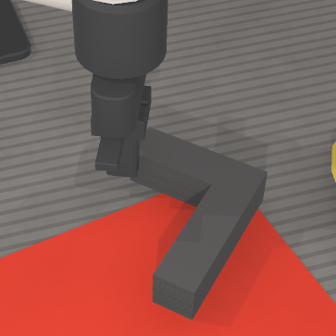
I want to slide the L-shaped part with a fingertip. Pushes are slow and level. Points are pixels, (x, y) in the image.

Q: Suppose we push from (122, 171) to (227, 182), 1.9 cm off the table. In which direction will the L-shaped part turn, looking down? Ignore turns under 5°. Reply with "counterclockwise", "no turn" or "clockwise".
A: clockwise

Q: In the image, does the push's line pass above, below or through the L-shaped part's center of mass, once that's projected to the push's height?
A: Above it

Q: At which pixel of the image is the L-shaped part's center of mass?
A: (199, 210)

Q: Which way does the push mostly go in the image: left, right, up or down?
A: right
